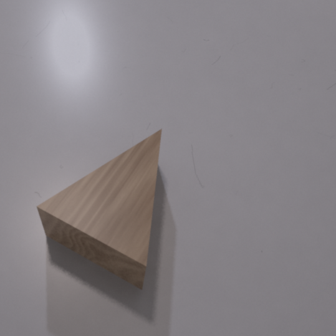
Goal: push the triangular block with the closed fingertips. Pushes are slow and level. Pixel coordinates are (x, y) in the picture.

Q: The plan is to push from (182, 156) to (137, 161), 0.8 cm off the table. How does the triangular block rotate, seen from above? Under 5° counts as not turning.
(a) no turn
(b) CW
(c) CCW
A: c
